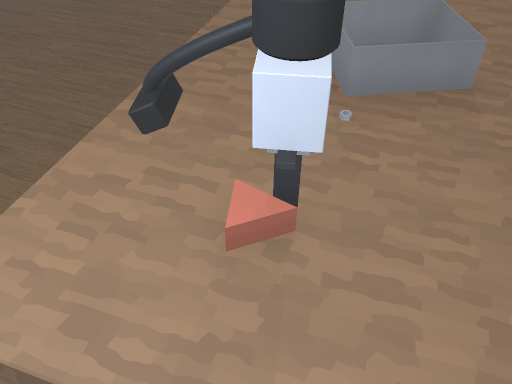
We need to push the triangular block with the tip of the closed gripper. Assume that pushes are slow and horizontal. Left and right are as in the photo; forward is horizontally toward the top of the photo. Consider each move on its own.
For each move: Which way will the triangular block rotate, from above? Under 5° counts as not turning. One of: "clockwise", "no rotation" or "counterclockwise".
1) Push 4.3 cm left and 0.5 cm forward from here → counterclockwise
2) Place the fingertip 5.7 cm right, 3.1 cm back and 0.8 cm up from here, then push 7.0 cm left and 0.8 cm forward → no rotation
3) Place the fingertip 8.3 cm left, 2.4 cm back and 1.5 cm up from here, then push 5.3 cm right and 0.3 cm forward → no rotation
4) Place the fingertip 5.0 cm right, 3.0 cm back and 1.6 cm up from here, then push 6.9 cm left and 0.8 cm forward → no rotation
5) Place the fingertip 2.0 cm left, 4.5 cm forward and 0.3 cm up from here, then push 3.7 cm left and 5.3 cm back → counterclockwise
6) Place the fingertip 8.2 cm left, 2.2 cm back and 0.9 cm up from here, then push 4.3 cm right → no rotation
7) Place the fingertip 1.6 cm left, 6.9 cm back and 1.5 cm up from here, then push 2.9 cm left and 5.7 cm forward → clockwise
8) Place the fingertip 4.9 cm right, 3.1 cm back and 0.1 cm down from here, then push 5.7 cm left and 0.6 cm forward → no rotation
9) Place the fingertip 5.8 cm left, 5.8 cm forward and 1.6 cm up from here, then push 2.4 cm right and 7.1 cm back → counterclockwise
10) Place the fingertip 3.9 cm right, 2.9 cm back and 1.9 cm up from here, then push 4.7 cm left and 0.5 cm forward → no rotation
